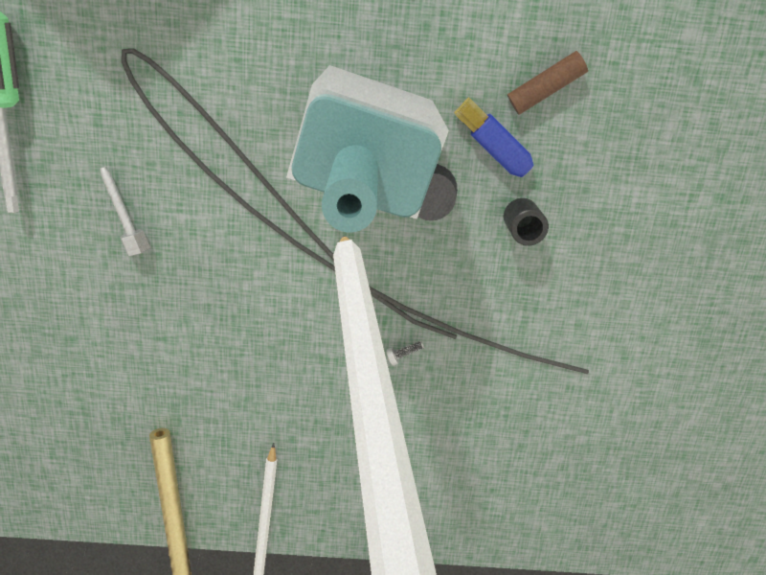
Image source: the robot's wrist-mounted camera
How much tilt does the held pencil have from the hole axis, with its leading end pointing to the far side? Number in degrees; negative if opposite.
1
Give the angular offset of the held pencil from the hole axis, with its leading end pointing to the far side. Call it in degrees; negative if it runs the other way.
1
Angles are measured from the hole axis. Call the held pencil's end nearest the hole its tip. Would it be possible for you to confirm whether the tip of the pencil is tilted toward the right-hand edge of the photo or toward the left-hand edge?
It is tilted toward the left-hand edge.
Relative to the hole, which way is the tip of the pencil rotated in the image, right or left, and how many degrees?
Left, 6 degrees
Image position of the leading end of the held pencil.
(344, 236)
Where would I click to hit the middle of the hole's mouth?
(349, 205)
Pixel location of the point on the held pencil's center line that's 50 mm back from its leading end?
(356, 306)
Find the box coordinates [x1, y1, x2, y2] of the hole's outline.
[336, 193, 361, 217]
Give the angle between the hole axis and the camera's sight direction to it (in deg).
16 deg
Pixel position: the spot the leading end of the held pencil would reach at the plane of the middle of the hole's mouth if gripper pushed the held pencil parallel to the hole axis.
(349, 205)
